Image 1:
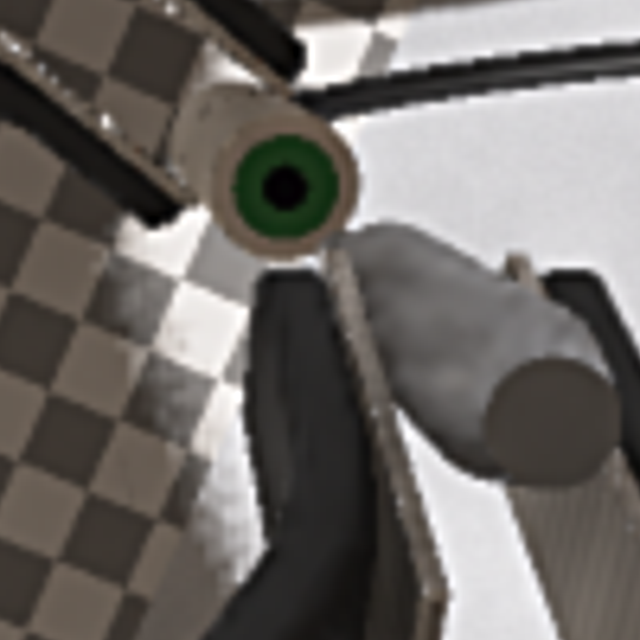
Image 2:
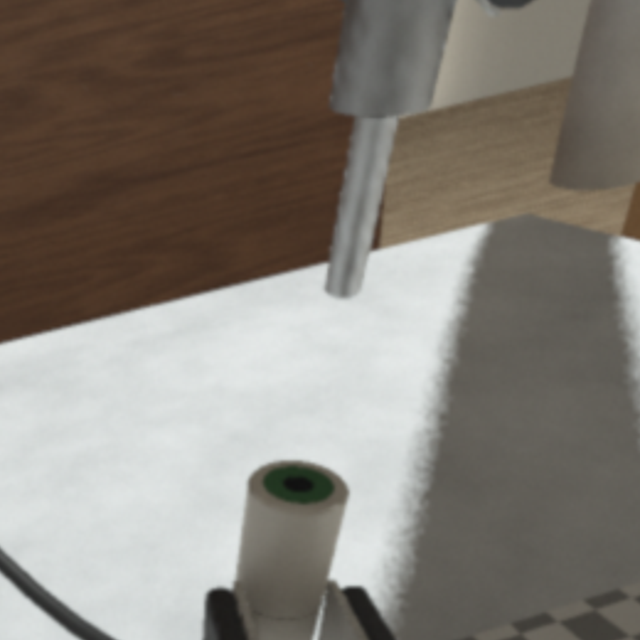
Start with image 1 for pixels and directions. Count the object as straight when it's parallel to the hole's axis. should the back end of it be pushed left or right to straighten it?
right
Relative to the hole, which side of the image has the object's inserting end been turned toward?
Right
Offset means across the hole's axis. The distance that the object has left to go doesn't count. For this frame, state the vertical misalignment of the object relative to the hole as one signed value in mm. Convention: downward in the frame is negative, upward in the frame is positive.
-1 mm
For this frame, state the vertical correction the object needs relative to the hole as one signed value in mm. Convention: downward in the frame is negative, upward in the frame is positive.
+1 mm
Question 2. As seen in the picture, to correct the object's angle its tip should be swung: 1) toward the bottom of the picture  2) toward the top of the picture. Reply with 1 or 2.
2
